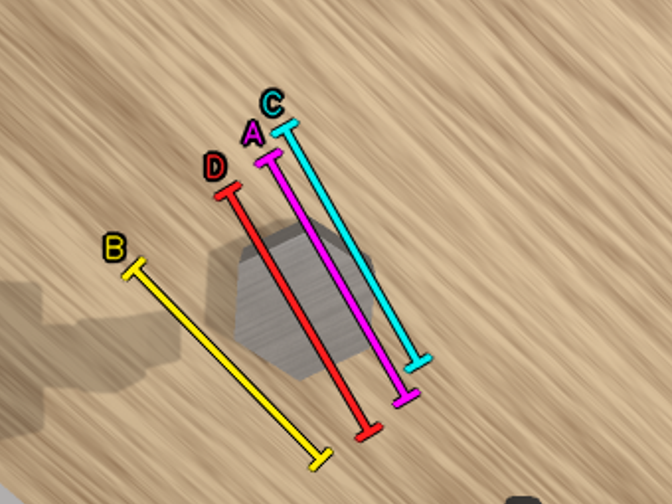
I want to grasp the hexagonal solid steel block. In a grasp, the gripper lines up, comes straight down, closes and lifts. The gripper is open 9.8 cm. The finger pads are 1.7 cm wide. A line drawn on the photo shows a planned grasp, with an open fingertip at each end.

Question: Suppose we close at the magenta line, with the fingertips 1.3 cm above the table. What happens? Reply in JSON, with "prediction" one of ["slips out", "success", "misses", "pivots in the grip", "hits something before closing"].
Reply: {"prediction": "success"}
